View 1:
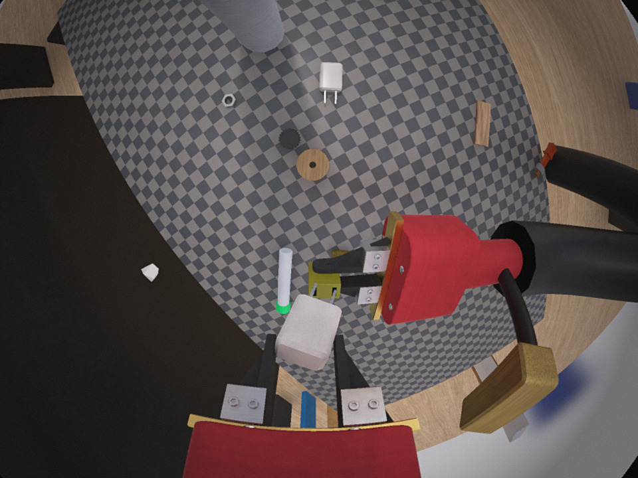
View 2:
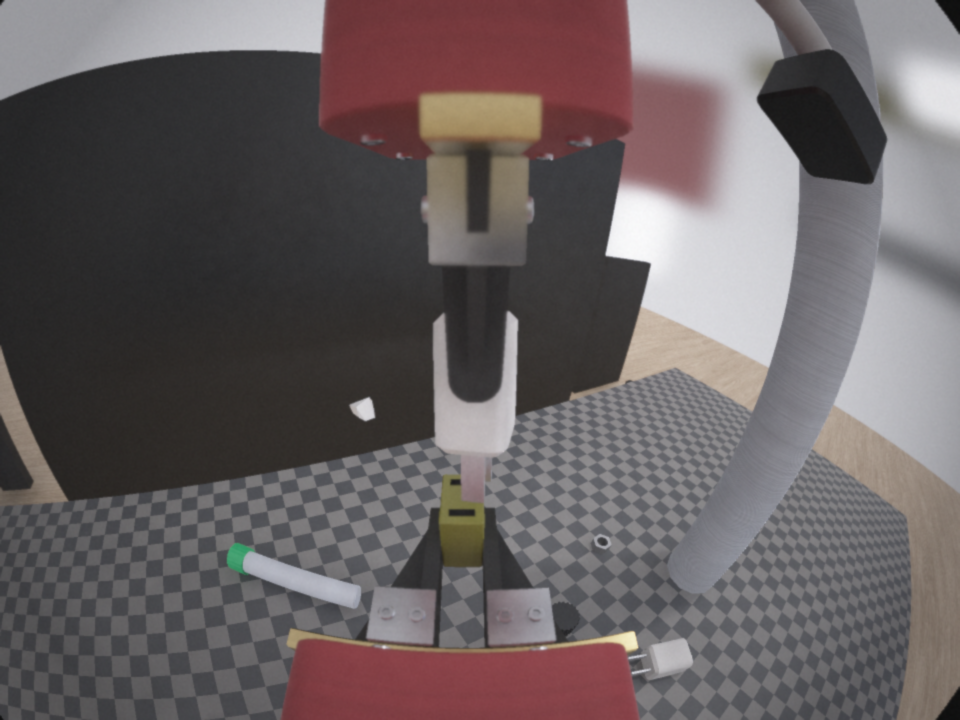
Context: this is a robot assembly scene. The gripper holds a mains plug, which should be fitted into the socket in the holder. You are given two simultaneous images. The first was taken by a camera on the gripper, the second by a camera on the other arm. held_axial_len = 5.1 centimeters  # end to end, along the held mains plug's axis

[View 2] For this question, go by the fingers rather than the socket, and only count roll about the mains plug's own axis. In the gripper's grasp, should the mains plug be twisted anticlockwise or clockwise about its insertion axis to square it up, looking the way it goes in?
Anticlockwise

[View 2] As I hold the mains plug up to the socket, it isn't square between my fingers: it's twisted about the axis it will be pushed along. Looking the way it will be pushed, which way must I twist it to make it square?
Counterclockwise

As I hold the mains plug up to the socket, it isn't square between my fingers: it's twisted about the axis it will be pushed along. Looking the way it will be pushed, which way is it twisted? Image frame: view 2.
Clockwise

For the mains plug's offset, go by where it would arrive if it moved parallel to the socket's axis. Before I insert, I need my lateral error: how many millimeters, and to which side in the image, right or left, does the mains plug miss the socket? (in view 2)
4.5 mm, right

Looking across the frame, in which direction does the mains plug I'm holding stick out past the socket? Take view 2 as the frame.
To the right.

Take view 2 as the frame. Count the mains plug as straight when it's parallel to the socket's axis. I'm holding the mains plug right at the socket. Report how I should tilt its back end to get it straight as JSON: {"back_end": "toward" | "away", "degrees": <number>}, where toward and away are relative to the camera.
{"back_end": "toward", "degrees": 16}

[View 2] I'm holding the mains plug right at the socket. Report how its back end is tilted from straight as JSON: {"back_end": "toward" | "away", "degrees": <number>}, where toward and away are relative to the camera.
{"back_end": "away", "degrees": 16}

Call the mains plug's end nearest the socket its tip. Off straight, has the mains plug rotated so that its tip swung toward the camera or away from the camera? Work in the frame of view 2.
Toward the camera

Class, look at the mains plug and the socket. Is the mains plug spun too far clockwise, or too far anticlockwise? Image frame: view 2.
clockwise

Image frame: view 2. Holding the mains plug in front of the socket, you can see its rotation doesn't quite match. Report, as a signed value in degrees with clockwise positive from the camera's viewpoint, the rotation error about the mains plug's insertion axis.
+12 degrees
